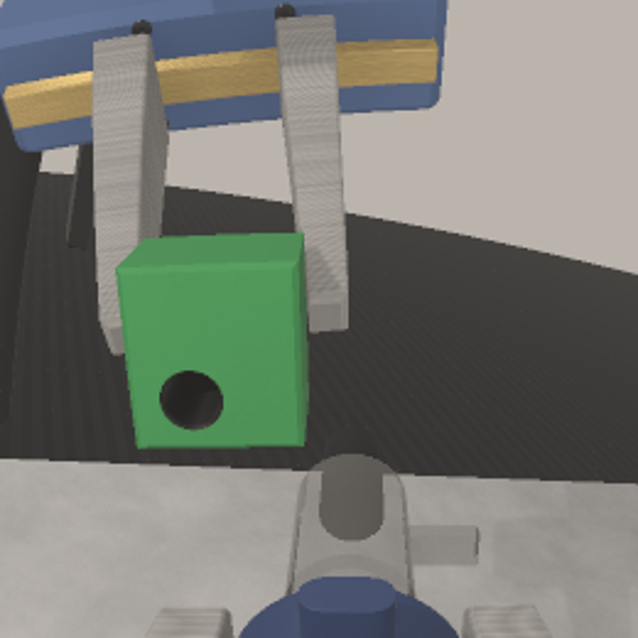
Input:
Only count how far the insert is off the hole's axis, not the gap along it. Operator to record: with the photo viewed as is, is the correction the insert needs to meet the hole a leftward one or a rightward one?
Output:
Leftward
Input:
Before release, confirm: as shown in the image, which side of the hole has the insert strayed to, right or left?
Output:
Right
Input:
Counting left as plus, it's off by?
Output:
-25.6 mm
